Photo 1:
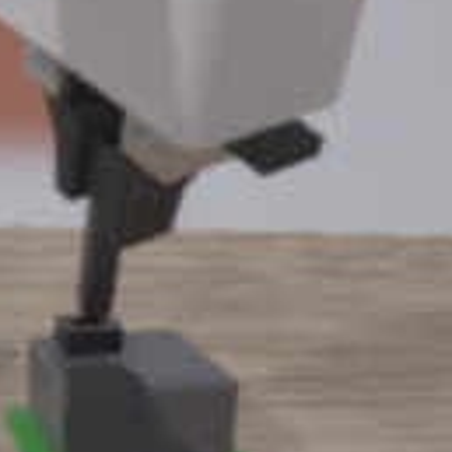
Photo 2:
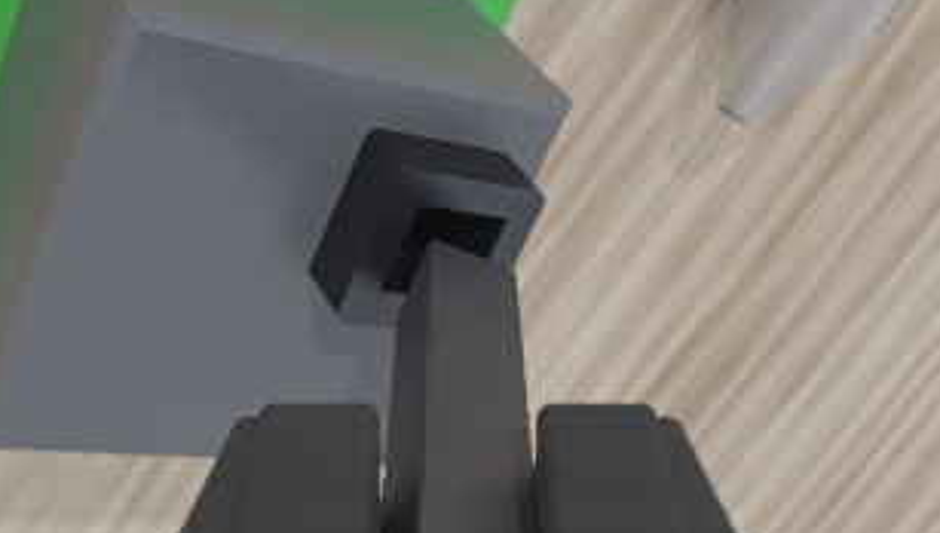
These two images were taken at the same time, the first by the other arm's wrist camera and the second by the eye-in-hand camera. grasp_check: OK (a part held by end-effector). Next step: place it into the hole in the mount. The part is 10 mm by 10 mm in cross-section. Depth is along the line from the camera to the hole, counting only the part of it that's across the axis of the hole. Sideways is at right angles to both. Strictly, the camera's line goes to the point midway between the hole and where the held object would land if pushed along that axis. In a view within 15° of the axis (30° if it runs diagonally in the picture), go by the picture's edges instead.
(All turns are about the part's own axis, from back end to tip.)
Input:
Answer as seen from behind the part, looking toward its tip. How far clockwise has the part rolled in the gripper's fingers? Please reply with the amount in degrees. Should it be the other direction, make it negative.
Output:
23
